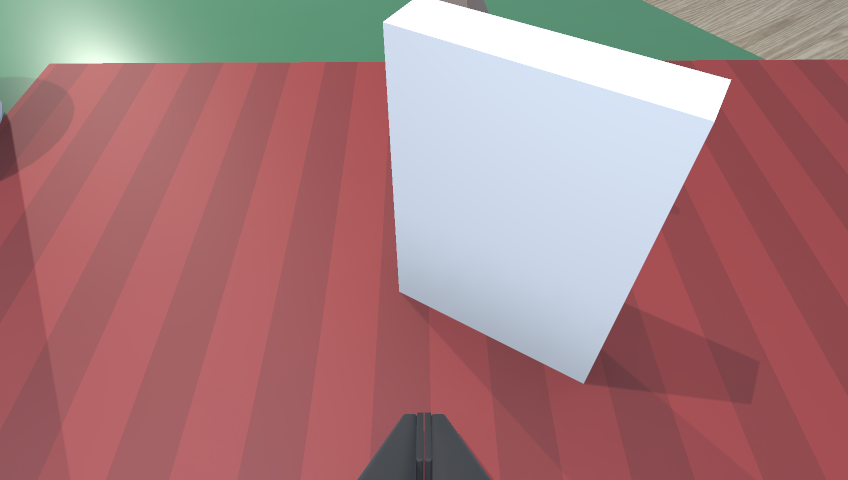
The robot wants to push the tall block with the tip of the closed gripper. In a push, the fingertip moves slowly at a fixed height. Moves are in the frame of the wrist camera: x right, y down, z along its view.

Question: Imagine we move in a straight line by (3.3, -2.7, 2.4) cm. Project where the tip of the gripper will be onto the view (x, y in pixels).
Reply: (537, 300)

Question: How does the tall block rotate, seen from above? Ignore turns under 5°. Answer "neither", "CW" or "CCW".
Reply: CCW

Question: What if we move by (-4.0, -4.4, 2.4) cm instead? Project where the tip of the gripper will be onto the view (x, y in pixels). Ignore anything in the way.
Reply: (287, 244)
